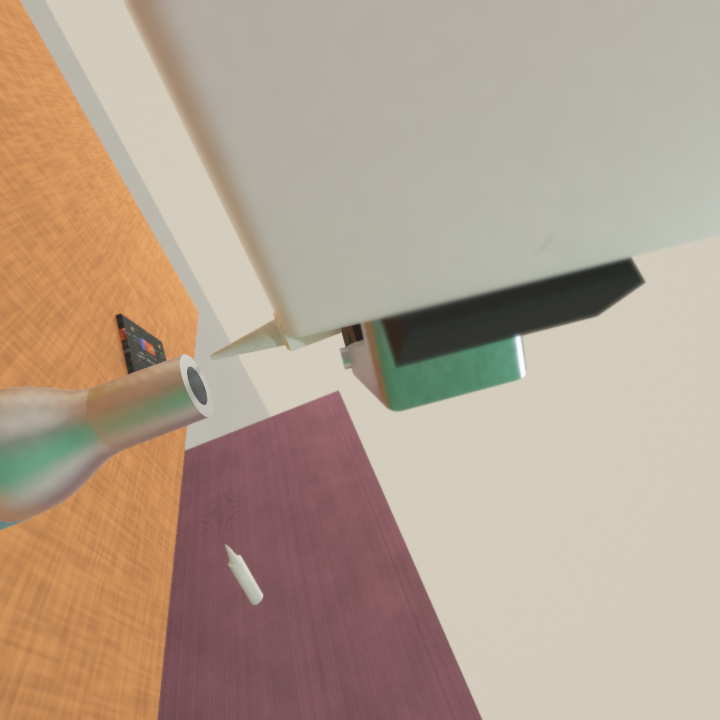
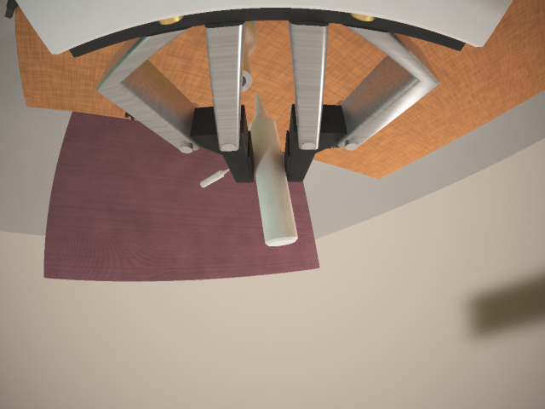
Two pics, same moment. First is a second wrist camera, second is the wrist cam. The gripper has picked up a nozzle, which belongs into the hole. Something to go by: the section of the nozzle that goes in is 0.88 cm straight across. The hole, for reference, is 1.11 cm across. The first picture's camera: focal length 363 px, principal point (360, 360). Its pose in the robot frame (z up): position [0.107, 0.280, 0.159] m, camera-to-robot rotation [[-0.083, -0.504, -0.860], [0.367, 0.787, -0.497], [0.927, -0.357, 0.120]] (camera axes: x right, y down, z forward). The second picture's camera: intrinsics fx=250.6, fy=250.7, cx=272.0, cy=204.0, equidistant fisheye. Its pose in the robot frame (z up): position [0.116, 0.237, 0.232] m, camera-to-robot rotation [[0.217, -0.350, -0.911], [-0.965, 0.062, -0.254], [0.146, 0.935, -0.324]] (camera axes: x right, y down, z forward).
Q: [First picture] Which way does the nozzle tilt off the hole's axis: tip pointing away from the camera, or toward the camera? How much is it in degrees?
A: toward, 0.1°
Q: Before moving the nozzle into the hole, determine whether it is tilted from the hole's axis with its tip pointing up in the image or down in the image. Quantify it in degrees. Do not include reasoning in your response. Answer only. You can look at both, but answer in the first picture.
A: down, 0.3°
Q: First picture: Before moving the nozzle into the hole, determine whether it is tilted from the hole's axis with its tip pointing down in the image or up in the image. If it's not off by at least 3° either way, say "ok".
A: ok
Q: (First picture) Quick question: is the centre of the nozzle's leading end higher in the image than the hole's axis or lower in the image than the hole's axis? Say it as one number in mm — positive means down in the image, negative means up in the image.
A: -6.1
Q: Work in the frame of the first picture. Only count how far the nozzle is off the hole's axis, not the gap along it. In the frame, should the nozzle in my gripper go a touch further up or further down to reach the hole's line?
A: down
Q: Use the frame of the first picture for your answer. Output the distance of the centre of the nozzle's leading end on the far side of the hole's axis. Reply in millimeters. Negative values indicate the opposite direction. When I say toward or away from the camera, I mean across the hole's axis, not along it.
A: +12.6
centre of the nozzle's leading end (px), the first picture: (211, 357)
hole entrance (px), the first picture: (197, 385)
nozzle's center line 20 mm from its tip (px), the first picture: (274, 334)
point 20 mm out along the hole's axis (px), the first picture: (268, 359)
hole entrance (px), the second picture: (235, 81)
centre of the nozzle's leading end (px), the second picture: (257, 94)
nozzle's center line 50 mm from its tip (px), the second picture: (270, 172)
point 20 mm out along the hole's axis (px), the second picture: (238, 108)
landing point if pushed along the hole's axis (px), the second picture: (256, 90)
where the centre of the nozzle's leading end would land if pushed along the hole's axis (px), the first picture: (201, 361)
